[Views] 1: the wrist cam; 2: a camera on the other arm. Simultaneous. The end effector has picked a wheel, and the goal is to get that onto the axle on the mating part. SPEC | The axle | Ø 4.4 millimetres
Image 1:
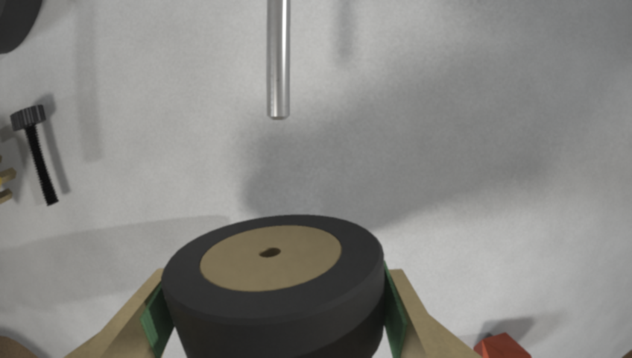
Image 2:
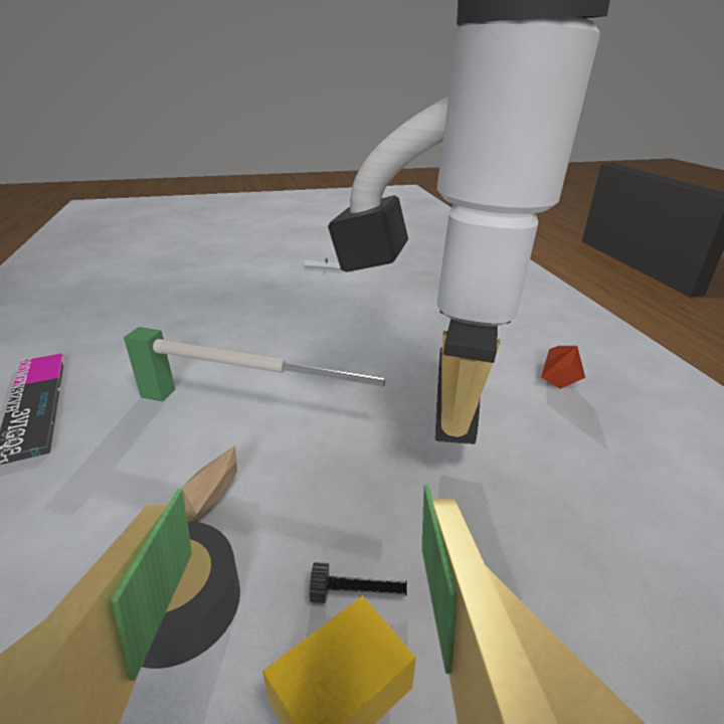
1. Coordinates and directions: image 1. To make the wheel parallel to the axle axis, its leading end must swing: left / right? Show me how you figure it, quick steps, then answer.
Leading end at [269, 252]
10 mm back along its center line: [276, 291]
If it were straight, that would be at [272, 290]
The difference has a component of 4.3 px right
At about 4.41 px/mm, that's 4.3 / 4.41 = 1.0 mm
Its rear end leans asin(1.0 / 10) = 6° that way, so its leading end points left
Answer: right
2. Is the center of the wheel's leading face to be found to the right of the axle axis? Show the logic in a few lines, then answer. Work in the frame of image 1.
Leading end at [269, 252], axle at [278, 119]
Gap along the axis ≈ 28.0 mm
Pushed straight on, it lands at [265, 119]
Its miss has a component of 13.2 px left
Scale that way ≈ 5.32 px/mm
Offset = 13.2 / 5.32 = 2.5 mm
Answer: no
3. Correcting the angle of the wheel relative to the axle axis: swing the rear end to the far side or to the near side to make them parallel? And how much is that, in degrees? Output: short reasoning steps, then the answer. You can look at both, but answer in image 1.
Leading end at [269, 252]
10 mm back along its center line: [276, 291]
If it were straight, that would be at [272, 290]
The difference has a component of 1.6 px to the near side
At about 2.55 px/mm, that's 1.6 / 2.55 = 0.6 mm
Its rear end leans asin(0.6 / 10) = 3° that way, so its leading end points to the far side
Answer: far side, 3 degrees
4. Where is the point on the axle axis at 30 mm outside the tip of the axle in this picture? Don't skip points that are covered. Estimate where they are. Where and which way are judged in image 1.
[281, 260]
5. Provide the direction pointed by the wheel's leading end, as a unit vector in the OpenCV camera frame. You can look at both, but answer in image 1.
[-0.09, -0.97, -0.24]
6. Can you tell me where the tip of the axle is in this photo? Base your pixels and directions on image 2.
[385, 382]
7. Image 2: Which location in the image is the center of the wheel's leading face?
[437, 393]
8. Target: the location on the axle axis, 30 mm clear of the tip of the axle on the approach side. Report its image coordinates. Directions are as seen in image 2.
[442, 392]
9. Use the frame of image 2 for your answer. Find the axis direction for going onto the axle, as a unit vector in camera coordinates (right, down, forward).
[-0.96, -0.15, 0.23]
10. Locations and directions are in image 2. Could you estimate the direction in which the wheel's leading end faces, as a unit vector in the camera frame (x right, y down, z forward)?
[-0.98, -0.05, 0.17]
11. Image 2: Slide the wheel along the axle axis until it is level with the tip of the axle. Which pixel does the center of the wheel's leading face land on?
[384, 385]
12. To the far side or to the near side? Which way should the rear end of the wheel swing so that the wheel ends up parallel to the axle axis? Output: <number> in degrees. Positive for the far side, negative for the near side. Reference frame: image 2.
-3
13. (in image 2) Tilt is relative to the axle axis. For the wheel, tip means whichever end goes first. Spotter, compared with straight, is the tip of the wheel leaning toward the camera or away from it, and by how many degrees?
Toward the camera, 3°
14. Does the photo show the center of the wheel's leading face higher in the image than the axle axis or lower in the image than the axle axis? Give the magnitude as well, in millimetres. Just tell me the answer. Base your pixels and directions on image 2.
lower, 1.2 mm
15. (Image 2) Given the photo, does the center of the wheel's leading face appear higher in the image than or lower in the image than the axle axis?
lower
